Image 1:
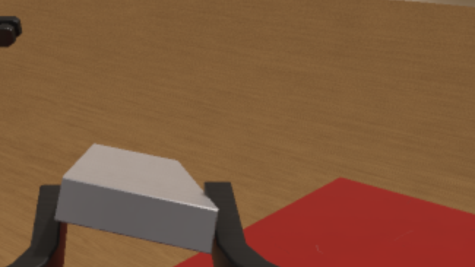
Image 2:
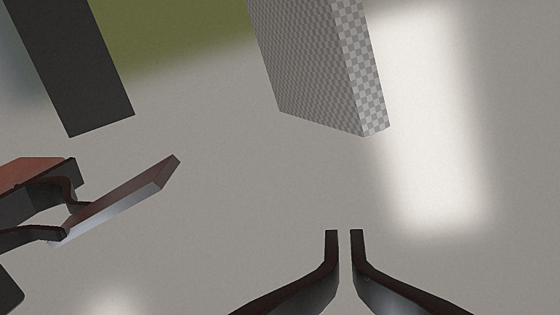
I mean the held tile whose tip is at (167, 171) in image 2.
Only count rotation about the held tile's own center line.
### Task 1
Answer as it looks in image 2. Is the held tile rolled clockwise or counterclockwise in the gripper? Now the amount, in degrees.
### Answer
Counterclockwise, 13 degrees
